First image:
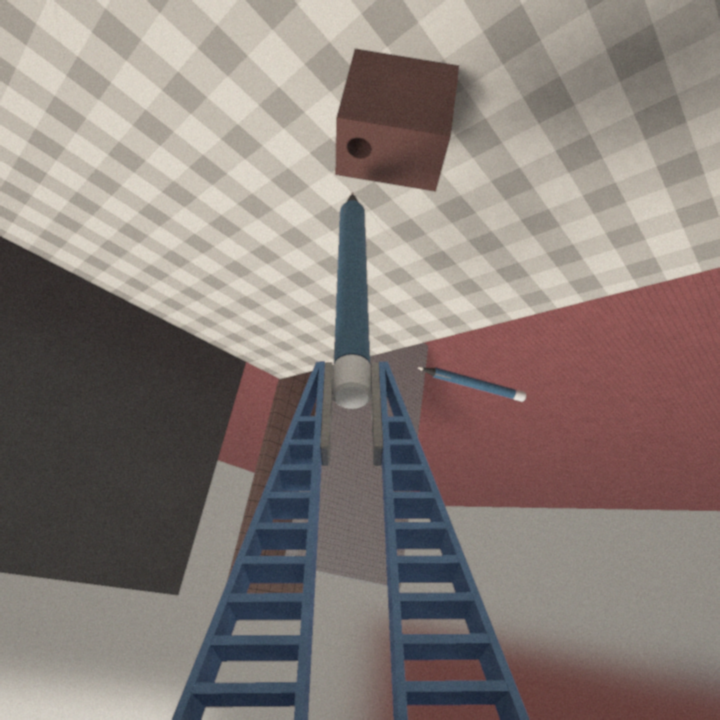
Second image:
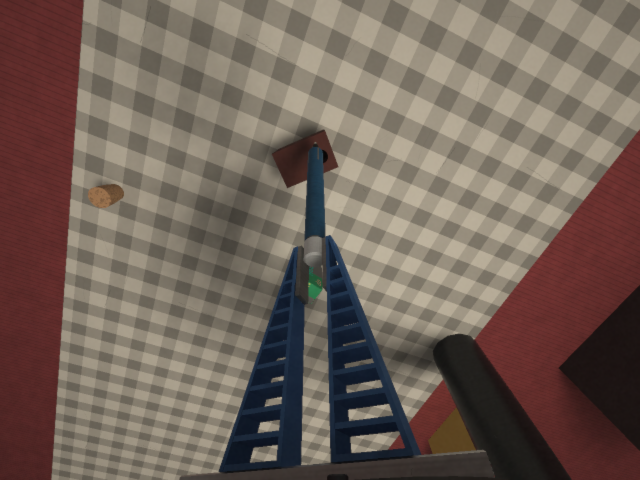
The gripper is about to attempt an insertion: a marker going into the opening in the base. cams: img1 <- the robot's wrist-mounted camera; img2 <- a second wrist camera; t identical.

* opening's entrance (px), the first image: [359, 148]
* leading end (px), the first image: [352, 193]
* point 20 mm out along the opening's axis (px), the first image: [352, 178]
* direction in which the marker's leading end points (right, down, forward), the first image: [-0.01, -0.70, 0.71]
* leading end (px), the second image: [315, 142]
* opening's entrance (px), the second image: [321, 156]
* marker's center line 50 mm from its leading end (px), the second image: [315, 173]
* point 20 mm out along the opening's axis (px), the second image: [321, 159]
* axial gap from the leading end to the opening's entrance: 15.0 mm
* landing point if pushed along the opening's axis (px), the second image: [315, 141]
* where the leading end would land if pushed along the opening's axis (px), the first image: [357, 171]
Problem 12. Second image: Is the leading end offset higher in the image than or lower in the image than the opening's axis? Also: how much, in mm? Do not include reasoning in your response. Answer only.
higher, 13.4 mm
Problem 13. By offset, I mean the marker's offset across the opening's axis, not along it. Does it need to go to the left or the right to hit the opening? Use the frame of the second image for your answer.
right
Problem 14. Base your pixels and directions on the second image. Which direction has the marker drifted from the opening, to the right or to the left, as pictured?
It has drifted to the left.
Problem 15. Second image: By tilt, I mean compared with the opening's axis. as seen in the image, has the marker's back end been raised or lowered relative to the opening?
it's been lowered.
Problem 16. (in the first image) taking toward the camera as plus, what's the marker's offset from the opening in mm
-14.3 mm
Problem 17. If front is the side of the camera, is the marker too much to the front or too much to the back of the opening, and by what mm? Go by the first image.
Too much to the back, 14.3 mm.
